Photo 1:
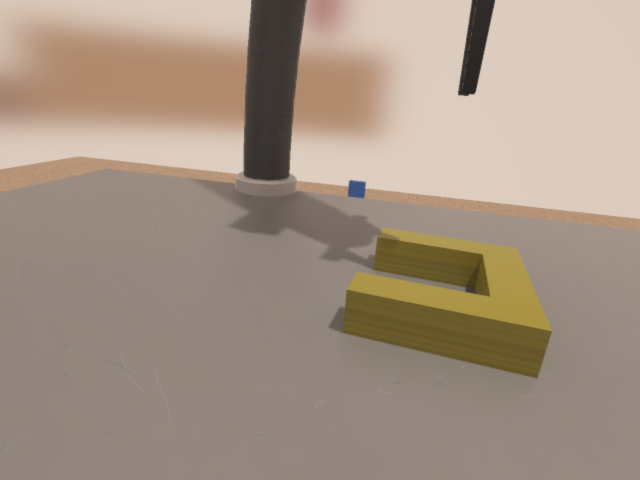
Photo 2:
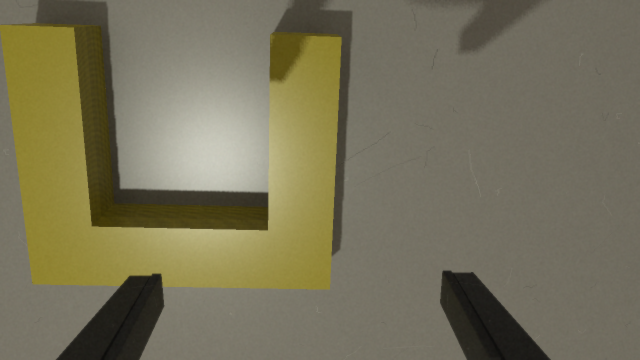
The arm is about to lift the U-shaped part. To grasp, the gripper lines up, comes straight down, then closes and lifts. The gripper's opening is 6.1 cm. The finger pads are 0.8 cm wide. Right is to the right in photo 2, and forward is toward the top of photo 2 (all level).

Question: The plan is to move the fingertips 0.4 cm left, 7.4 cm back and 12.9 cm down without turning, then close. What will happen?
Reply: The fingers miss it, and close on air.

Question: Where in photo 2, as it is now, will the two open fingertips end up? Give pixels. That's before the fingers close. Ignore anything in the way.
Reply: (231, 299) and (358, 297)
